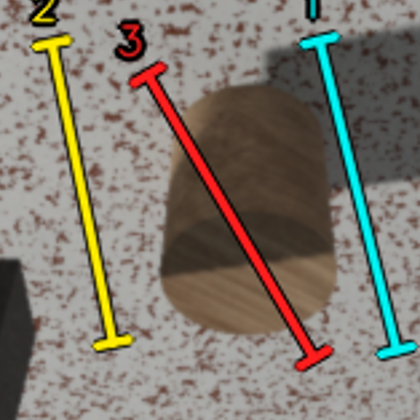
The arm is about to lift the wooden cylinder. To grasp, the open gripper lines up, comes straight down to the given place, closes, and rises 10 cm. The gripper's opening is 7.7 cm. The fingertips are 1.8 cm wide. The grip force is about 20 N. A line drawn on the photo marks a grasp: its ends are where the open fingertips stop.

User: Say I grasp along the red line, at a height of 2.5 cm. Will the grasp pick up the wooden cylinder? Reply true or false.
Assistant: true
